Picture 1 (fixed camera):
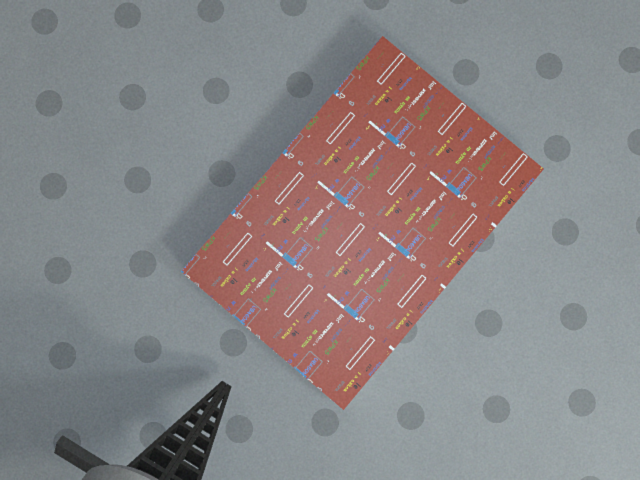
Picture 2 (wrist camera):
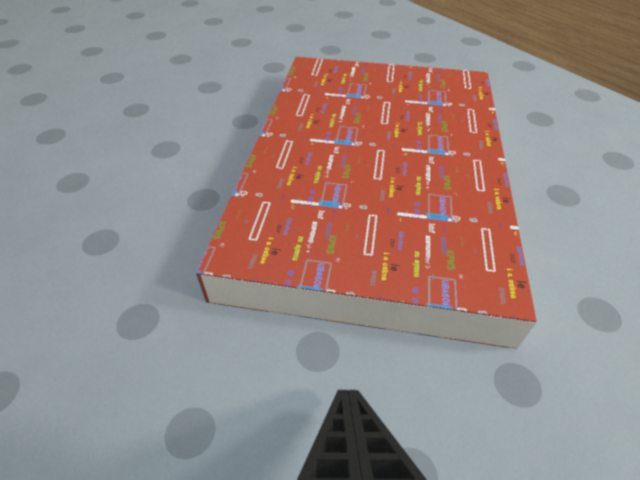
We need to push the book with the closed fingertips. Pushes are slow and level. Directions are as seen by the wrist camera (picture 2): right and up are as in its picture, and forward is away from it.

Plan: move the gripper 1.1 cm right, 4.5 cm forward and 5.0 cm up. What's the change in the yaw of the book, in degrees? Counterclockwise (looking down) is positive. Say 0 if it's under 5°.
0
